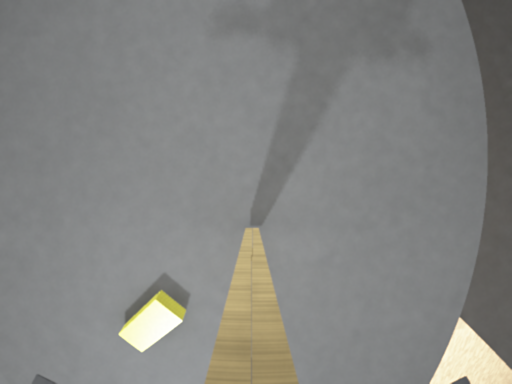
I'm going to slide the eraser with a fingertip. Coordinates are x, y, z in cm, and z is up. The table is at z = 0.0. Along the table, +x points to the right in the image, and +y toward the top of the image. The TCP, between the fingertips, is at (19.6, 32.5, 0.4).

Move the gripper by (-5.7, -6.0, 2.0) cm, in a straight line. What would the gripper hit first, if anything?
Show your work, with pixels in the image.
Path of the gripper's tip: (252, 232) to (152, 339)
Height above the table: 0.4 cm to 2.4 cm
Nothing is in the way.
Answer: Nothing

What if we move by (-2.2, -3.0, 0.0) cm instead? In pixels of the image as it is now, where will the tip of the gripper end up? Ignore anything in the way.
(212, 283)

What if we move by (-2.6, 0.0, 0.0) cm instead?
(200, 231)
